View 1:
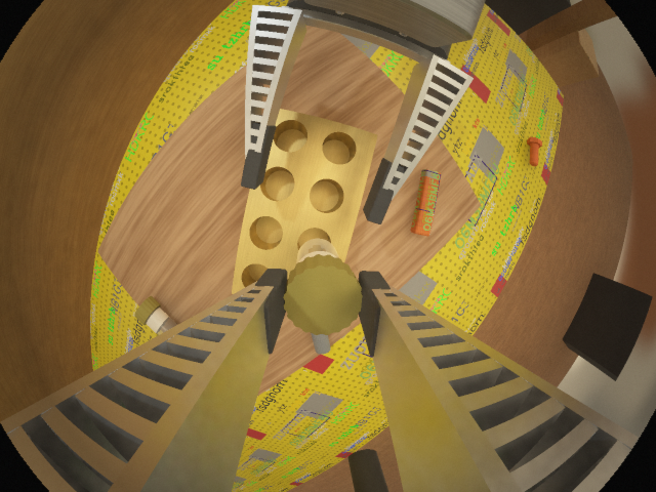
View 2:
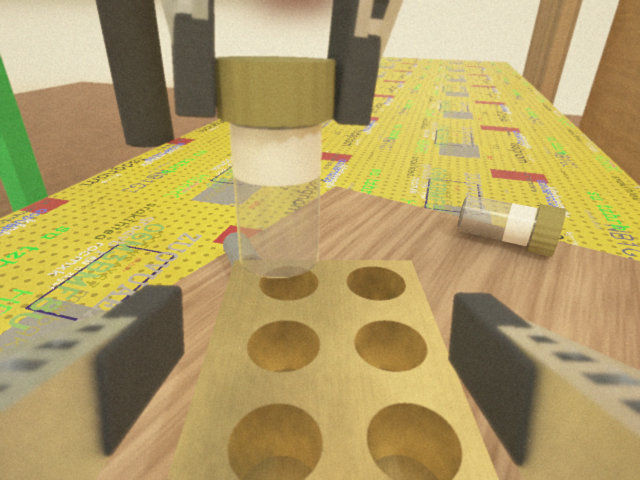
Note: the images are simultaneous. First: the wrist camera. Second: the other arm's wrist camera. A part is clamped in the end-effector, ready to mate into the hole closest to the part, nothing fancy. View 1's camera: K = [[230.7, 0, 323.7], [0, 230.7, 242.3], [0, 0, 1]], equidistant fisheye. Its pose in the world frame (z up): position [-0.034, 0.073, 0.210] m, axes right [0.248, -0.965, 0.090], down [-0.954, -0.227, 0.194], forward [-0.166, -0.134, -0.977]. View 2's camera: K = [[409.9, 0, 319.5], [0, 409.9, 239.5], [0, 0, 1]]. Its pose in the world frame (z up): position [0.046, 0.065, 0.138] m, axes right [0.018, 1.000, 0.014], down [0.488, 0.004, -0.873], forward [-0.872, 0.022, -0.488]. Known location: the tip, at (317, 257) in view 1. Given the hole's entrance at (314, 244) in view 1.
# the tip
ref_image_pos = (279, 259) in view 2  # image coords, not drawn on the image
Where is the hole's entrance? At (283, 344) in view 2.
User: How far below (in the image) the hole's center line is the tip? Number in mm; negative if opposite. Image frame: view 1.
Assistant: +1.1

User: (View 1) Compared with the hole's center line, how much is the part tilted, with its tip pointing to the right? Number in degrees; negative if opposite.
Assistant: +1.2

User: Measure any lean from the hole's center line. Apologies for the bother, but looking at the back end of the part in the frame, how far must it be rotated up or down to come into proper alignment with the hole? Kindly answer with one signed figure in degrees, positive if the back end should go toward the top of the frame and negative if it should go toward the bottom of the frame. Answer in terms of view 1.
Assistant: +2.7°

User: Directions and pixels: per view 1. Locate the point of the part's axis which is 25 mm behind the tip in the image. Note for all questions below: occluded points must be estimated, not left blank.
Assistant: (319, 271)

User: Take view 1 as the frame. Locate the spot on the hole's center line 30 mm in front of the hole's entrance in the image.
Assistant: (316, 253)

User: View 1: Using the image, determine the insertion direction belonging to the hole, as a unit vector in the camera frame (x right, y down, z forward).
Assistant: [-0.09, -0.19, 0.98]

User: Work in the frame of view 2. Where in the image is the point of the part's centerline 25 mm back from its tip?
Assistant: (277, 187)

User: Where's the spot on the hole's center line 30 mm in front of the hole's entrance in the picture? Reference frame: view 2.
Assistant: (281, 276)

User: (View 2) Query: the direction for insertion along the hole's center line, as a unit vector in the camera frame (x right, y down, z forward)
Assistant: [-0.01, 0.87, 0.49]

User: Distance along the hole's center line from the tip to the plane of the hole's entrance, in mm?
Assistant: 36.2 mm

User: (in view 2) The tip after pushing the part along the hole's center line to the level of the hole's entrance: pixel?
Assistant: (282, 342)

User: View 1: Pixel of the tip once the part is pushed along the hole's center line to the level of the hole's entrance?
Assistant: (314, 245)

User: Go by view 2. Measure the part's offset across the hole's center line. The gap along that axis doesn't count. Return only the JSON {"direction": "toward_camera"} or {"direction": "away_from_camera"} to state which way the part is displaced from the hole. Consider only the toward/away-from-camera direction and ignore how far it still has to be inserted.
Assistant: {"direction": "away_from_camera"}

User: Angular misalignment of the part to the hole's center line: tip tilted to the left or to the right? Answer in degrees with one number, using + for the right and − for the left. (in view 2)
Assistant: -0.7
